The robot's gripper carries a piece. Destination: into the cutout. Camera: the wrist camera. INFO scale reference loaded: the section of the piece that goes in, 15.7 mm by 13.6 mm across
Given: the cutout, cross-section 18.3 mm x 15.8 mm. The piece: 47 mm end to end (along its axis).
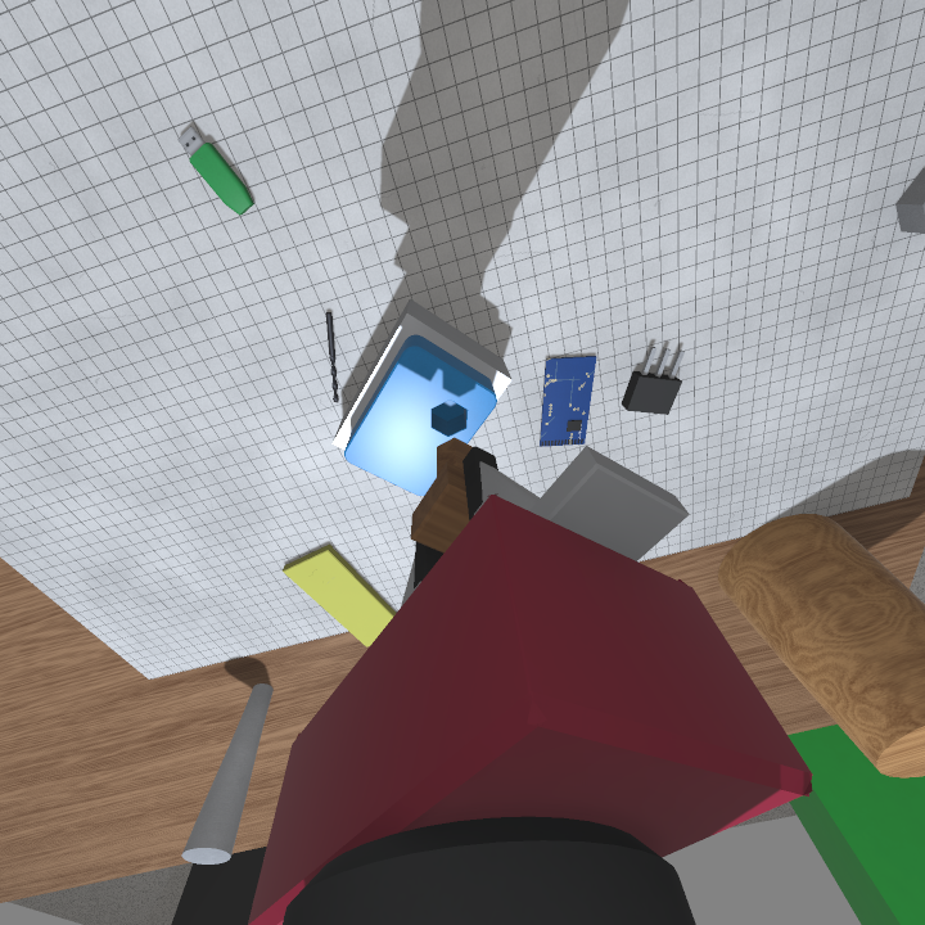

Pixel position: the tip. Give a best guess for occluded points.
(454, 455)
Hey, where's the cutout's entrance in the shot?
(449, 418)
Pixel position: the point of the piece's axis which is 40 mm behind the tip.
(460, 515)
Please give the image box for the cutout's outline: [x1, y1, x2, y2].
[431, 401, 467, 435]
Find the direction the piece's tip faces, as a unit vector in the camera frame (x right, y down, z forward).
[-0.06, -0.47, 0.88]
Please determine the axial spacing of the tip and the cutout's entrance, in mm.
32.3 mm
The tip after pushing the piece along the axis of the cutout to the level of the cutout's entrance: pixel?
(451, 418)
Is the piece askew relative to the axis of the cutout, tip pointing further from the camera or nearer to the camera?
Further
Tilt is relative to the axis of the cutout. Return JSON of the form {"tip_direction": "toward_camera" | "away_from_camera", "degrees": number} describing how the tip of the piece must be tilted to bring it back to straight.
{"tip_direction": "toward_camera", "degrees": 4}
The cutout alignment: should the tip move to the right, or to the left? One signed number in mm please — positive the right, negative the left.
-0.8
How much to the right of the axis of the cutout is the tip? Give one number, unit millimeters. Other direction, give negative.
0.8
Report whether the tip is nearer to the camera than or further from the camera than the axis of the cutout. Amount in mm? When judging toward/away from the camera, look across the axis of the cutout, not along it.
Further, 0.1 mm
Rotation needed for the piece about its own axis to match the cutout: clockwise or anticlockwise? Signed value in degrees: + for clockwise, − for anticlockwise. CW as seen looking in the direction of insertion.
2
